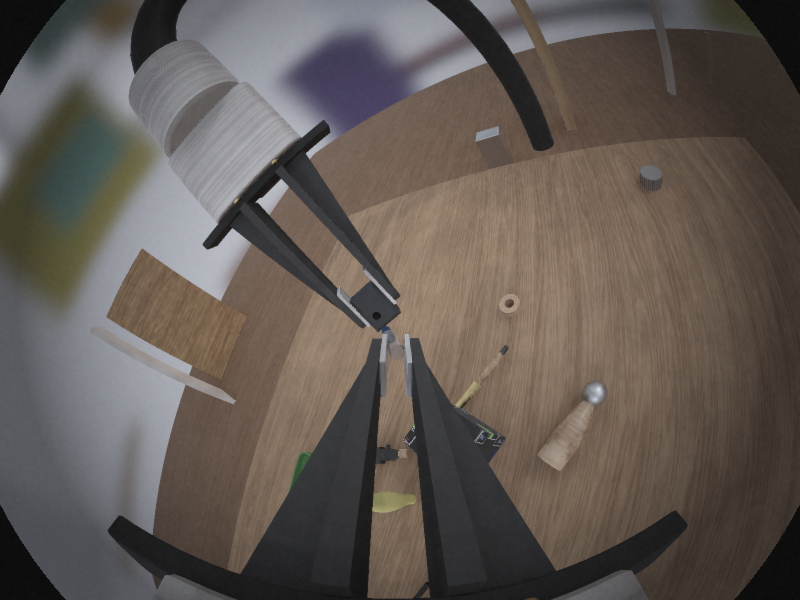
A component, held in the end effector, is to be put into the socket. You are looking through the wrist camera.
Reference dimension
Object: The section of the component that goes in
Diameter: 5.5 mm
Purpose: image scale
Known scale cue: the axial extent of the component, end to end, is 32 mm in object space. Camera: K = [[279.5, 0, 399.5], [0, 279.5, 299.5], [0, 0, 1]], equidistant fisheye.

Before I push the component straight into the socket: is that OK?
No. Tilt the component's back end 7° to the left, pivoting on its tip. Shift the component 5.2 mm to the left. Then guide it straight in.
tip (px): (385, 330)
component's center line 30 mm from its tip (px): (396, 350)
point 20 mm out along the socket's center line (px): (376, 325)
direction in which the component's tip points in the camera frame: [-0.21, -0.22, 0.95]
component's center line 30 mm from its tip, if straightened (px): (388, 350)
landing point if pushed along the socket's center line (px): (384, 315)
